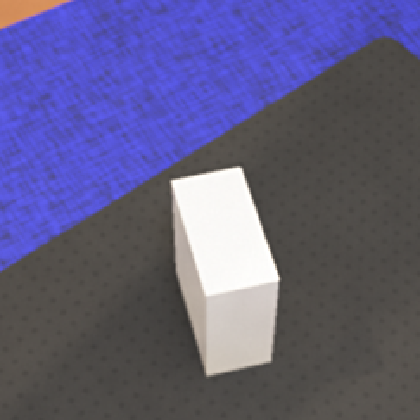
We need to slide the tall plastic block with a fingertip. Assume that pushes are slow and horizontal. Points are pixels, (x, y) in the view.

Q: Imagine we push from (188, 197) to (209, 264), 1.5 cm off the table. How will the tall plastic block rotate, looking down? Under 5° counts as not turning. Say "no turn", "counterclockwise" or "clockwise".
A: no turn
